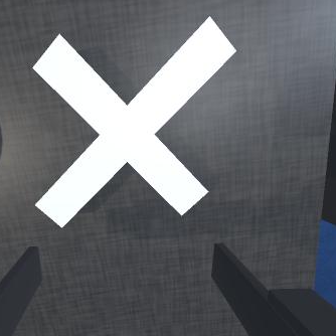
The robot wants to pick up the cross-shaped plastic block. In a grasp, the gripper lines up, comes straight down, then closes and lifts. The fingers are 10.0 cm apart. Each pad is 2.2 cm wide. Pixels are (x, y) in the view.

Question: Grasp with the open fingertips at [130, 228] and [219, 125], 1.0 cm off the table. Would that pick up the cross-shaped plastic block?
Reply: Yes
